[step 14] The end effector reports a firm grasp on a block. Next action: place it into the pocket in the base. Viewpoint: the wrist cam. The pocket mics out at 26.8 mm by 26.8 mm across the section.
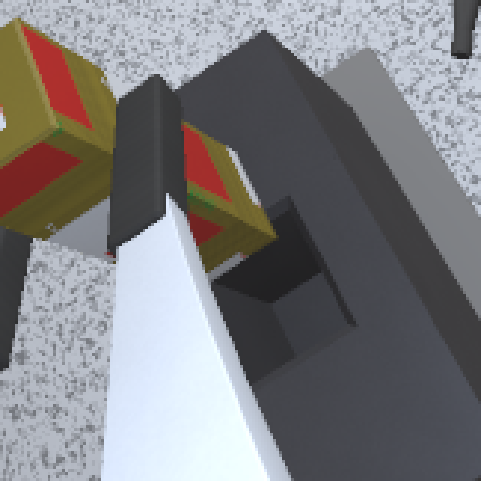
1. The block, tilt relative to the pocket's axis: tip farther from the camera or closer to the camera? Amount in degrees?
0°
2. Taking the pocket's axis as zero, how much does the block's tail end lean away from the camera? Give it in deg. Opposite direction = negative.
0
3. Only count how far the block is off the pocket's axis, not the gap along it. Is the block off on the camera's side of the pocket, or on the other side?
the other side
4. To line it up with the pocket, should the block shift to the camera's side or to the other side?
the camera's side
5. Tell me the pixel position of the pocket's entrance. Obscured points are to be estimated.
(261,296)
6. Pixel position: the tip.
(216,221)
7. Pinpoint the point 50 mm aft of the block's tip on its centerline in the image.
(97,164)
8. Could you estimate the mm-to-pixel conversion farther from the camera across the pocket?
4.4
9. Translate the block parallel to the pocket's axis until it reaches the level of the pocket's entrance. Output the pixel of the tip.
(229,227)
